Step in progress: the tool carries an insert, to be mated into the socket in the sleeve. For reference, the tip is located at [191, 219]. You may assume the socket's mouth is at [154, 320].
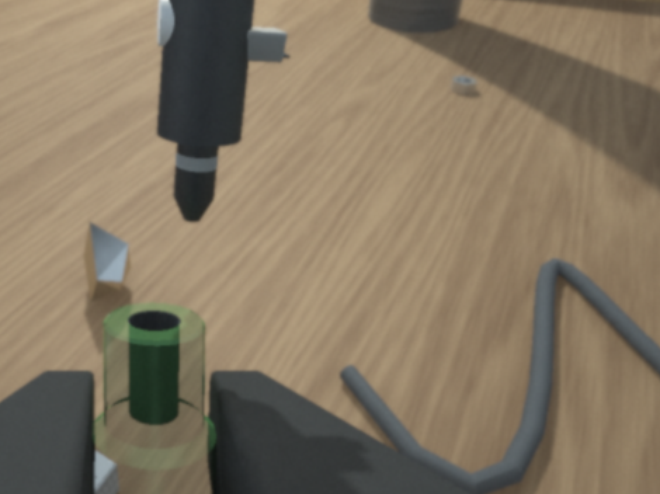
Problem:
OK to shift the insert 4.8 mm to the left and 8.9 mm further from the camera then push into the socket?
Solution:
Not yet. That move goes the wrong way. Tilt the insert's back end 4° to the left and 8° further from the camera, pivoting on its tip. Move the insert 4.8 mm to the left and 8.9 mm nearer to the camera. Then slide it straight in.
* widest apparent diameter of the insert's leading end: 17 px
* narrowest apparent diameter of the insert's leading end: 6 px
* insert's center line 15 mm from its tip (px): [200, 111]
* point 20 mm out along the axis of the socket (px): [154, 160]
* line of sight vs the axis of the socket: 68°
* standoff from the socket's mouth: 10.7 mm
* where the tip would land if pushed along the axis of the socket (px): [190, 295]
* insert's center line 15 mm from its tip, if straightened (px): [192, 109]
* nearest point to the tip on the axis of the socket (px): [154, 235]
